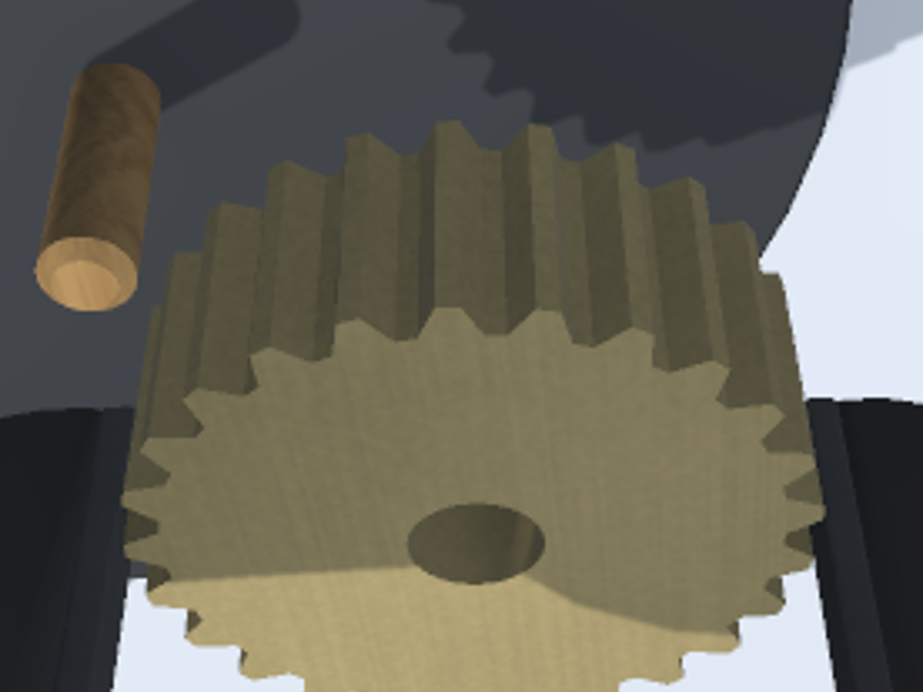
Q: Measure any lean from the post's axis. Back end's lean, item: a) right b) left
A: b
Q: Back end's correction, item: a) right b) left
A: a
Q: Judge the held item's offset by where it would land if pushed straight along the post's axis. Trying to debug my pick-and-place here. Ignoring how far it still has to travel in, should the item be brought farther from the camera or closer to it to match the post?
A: Farther
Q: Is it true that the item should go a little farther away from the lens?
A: Yes
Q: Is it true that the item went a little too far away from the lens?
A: No
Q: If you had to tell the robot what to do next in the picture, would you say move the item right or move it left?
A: I'd say move it left.
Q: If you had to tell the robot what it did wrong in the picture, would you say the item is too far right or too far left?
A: I'd say it's too far right.
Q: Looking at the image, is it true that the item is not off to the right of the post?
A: No
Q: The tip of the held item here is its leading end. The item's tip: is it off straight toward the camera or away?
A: Toward, by 5°.
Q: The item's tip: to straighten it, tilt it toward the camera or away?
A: Away, by 5°.
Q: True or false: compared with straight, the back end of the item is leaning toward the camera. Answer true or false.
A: false
